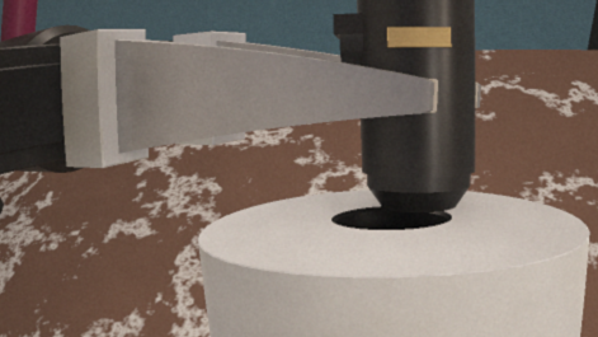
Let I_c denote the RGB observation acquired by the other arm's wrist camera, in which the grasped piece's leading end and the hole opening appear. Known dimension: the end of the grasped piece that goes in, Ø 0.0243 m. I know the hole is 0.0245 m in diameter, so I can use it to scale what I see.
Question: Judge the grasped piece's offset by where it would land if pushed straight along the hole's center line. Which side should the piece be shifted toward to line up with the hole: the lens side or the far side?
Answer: the lens side
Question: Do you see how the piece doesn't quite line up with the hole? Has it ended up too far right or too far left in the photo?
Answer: It's ended up too far right.
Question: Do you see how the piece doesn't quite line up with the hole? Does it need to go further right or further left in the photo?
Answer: It needs to go further left.
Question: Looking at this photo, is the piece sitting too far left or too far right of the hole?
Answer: It's sitting too far right.
